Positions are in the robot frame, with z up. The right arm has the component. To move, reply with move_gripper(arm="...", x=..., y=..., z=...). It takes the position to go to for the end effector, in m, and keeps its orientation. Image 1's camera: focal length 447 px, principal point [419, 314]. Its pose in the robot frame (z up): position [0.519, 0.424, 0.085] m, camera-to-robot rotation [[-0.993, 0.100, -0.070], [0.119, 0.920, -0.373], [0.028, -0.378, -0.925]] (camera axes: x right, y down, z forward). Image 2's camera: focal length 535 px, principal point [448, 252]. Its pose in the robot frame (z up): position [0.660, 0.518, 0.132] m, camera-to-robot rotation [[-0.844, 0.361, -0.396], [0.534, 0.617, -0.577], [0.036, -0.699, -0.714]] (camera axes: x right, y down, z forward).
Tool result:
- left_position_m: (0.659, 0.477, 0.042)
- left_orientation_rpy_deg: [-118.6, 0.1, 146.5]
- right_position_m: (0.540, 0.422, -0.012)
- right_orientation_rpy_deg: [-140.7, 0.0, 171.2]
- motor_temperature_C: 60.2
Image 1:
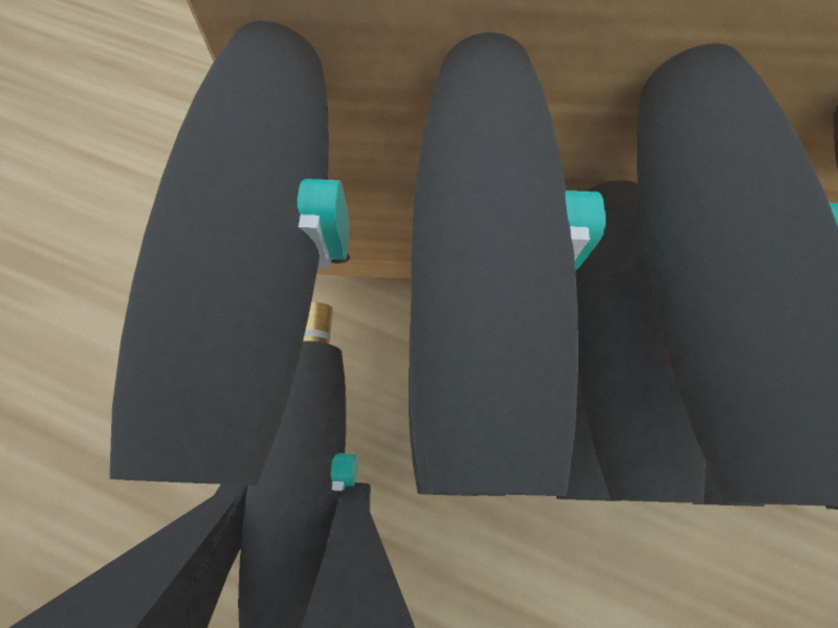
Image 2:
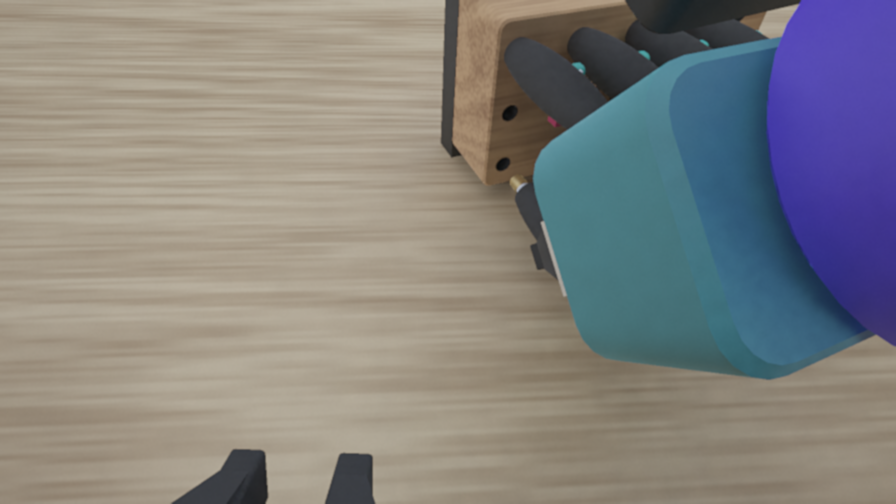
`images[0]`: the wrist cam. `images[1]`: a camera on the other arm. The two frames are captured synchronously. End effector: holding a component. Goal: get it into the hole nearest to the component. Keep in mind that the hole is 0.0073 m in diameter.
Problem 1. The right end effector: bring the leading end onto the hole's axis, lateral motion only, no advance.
move_gripper(arm="right", x=0.538, y=0.422, z=-0.014)
